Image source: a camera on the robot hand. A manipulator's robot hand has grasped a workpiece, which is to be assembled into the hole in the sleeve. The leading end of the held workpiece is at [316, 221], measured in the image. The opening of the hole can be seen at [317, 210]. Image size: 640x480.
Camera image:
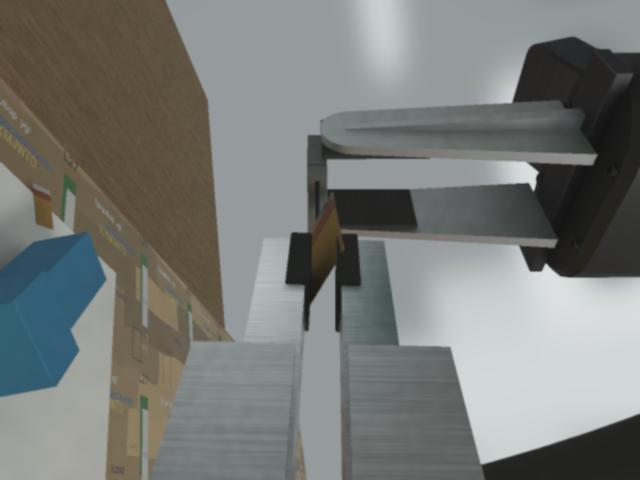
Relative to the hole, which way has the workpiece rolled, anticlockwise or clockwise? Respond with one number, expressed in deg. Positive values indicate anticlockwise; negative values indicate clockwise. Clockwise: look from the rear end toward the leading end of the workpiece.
-26
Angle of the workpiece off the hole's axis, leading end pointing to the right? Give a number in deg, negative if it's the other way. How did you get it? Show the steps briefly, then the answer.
Leading end at [316, 221]
30 mm back along its center line: [323, 274]
If it were straight, that would be at [316, 289]
The difference has a component of 6.4 px to the right
At about 3.41 px/mm, that's 6.4 / 3.41 = 1.9 mm
Its rear end leans asin(1.9 / 30) = 4° that way, so its leading end points to the left
Final answer: -4
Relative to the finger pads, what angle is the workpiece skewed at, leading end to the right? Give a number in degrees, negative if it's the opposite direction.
-5
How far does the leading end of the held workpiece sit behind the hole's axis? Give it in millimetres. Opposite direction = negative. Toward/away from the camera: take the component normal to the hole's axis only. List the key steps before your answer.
Leading end at [316, 221], hole at [317, 210]
Gap along the axis ≈ 3.6 mm
Pushed straight in, it lands at [316, 214]
Its miss has a component of 4.1 px away from the viewer
Scale that way ≈ 2.2 px/mm
Offset = 4.1 / 2.2 = 1.9 mm
Final answer: +1.9
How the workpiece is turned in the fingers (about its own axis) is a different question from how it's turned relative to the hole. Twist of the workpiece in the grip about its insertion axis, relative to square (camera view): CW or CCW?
CW
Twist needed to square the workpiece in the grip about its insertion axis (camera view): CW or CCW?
CCW
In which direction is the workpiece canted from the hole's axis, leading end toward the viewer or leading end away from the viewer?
Away
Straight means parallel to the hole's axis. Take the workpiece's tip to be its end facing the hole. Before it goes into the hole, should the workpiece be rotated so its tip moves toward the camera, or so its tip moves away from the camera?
It should be rotated so its tip moves toward the camera.
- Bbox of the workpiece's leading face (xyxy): [300, 193, 332, 248]
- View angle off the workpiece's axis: 31°
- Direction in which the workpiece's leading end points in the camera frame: [-0.09, -0.54, 0.84]
